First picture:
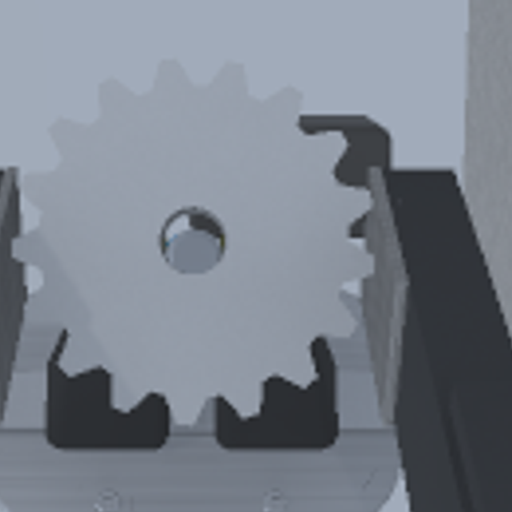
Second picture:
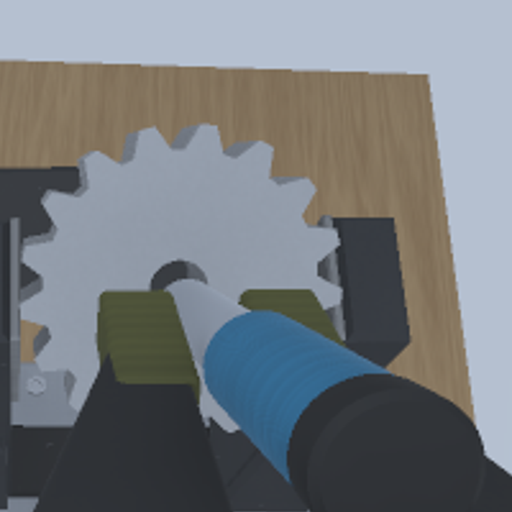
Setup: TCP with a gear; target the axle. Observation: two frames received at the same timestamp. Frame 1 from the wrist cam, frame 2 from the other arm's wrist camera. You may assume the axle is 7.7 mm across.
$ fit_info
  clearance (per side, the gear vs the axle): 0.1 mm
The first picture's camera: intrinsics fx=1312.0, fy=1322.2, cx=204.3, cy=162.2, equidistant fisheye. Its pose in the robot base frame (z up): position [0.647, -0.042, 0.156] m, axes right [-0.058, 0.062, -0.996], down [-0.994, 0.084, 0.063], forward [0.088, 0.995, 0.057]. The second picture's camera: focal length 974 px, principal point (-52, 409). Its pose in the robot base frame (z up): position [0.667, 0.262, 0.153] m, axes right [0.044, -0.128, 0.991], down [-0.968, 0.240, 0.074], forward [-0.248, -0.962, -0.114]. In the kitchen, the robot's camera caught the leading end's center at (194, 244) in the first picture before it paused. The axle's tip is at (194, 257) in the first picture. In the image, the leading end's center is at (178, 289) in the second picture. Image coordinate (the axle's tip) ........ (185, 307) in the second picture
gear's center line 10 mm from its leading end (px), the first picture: (193, 242)
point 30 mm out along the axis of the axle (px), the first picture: (196, 253)
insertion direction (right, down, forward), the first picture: [-0.01, 0.09, 1.00]
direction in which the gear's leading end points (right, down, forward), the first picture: [0.00, 0.09, 1.00]
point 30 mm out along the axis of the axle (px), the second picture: (151, 280)
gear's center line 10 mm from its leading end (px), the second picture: (167, 281)
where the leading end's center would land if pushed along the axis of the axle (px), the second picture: (186, 295)
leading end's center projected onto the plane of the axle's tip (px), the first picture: (194, 245)

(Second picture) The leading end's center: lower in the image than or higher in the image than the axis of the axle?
higher

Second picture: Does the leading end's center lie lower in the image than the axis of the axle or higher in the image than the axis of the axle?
higher
